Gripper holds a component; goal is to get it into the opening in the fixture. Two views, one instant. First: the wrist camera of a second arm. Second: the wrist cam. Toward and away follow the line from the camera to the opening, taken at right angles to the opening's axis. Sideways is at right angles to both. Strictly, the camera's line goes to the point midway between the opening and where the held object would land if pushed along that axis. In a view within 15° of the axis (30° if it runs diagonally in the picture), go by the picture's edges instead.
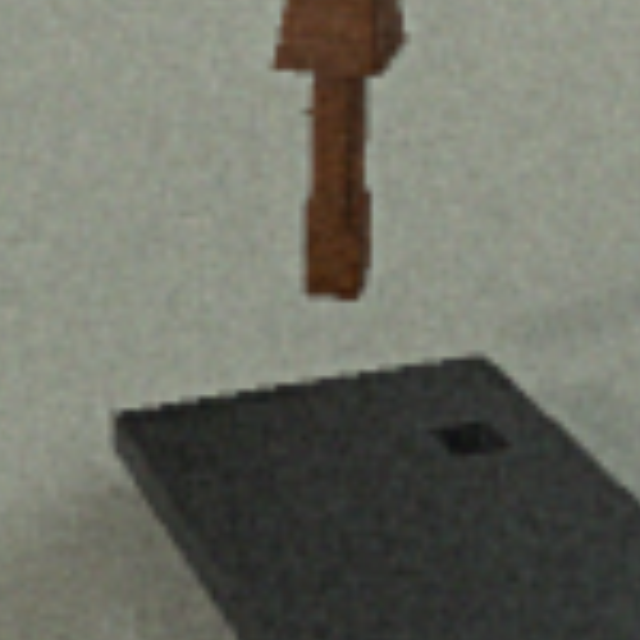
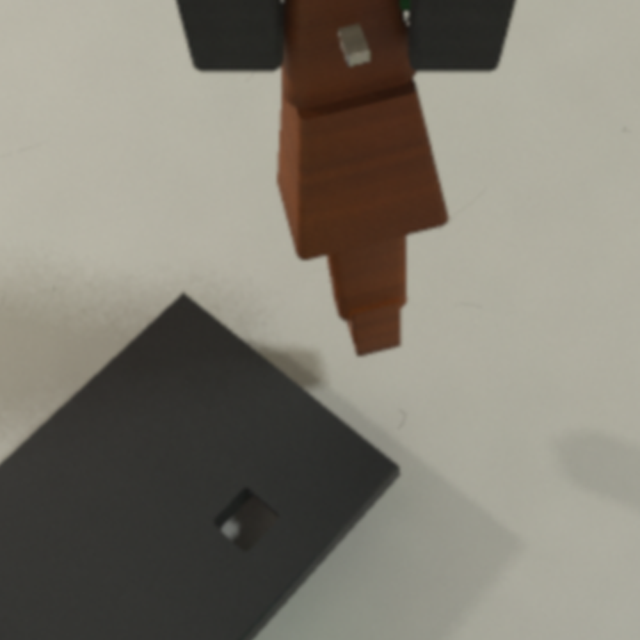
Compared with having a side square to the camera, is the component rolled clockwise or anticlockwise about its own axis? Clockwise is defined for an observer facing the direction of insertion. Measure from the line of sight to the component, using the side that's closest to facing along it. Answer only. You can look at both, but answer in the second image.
anticlockwise

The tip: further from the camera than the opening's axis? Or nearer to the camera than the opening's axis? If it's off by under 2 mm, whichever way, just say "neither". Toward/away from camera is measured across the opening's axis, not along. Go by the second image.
further

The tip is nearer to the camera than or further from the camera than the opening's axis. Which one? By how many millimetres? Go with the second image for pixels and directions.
further, 18.4 mm

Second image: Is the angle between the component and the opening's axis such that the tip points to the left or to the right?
left

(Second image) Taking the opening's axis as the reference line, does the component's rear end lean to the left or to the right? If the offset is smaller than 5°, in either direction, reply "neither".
neither

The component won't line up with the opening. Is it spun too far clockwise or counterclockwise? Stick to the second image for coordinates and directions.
It's spun 34° too far clockwise.

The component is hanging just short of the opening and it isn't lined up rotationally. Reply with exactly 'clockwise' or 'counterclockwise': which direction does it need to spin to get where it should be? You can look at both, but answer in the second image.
counterclockwise

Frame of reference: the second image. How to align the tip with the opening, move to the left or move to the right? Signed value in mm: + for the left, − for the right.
28.7

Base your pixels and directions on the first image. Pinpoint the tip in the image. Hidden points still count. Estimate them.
(336, 289)

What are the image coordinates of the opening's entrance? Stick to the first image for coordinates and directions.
(470, 438)

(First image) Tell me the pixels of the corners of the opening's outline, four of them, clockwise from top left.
(428, 429), (485, 420), (512, 447), (454, 457)

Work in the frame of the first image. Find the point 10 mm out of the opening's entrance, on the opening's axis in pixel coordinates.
(474, 361)

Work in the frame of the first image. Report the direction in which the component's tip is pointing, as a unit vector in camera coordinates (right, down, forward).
[-0.05, 0.84, 0.55]

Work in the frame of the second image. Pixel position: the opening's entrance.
(246, 519)

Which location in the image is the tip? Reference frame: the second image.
(373, 333)

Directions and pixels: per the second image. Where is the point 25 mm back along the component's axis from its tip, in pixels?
(364, 232)

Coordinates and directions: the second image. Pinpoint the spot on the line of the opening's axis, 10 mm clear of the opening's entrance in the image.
(229, 500)

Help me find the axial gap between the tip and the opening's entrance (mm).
5.8 mm

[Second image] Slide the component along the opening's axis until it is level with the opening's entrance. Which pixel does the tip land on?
(376, 350)

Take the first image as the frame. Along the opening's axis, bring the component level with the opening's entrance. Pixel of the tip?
(335, 330)

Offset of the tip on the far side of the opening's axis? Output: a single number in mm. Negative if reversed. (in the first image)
29.5

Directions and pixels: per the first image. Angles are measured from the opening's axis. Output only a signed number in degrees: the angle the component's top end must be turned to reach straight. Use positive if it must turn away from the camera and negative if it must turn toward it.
-2

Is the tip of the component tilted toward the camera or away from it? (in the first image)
toward
